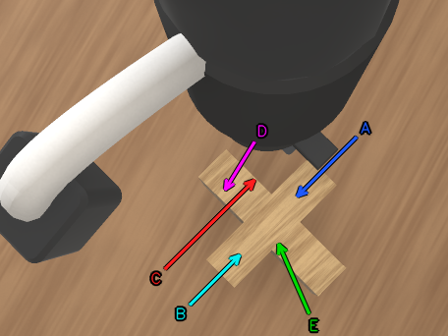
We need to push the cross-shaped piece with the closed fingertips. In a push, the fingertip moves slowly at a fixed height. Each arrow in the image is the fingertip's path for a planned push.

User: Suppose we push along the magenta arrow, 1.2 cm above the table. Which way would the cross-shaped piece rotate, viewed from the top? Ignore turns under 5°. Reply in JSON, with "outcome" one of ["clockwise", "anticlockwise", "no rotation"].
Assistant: {"outcome": "anticlockwise"}
